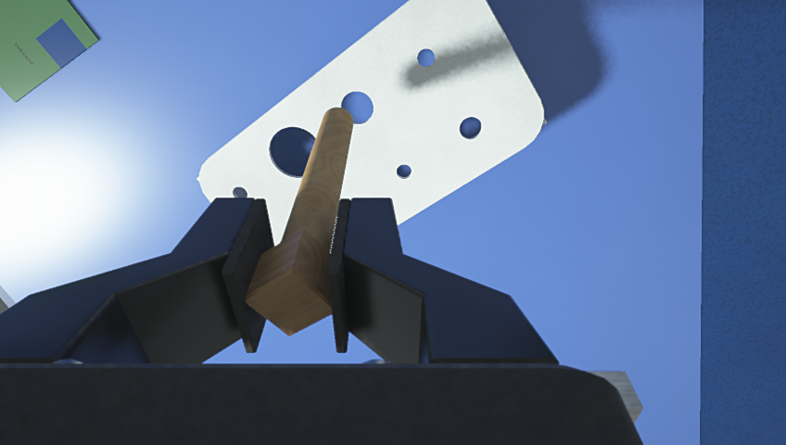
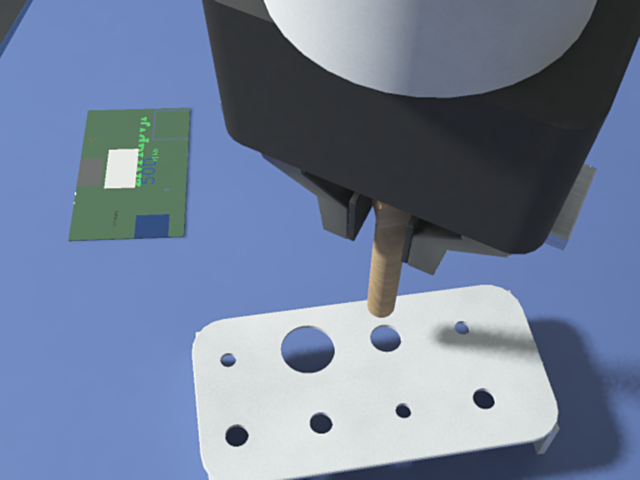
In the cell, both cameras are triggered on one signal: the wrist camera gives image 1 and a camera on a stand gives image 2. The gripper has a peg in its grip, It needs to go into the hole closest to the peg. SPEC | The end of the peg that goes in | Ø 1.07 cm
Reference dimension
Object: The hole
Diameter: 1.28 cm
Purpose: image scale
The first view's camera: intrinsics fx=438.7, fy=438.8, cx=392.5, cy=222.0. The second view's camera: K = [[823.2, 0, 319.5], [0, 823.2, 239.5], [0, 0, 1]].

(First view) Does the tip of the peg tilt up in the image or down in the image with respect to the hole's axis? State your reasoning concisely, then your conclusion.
Tip at (338, 122)
50 mm back along its center line: (317, 201)
If it were straight, that would be at (307, 175)
The difference has a component of 26.1 px down in the image
At about 3.79 px/mm, that's 26.1 / 3.79 = 6.9 mm
Its tail end leans asin(6.9 / 50) = 8° that way, so its tip points up in the image
Final answer: Up
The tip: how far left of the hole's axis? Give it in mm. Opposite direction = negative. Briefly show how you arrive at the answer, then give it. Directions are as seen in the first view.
Tip at (338, 122), hole at (357, 108)
Gap along the axis ≈ 22.0 mm
Pushed straight in, it lands at (346, 107)
Its miss has a component of 10.7 px left
Scale that way ≈ 2.58 px/mm
Offset = 10.7 / 2.58 = 4.1 mm
Final answer: 4.1
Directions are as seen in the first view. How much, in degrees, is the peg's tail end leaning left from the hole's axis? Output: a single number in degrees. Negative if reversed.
-2
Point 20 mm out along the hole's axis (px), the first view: (350, 121)
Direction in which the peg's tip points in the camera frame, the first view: [0.00, -0.58, 0.82]
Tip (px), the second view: (381, 305)
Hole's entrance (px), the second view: (385, 338)
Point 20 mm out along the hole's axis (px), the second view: (390, 312)
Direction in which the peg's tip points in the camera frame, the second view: [0.01, 0.47, 0.88]
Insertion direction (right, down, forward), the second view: [-0.02, 0.59, 0.81]
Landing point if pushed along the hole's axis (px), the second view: (376, 333)
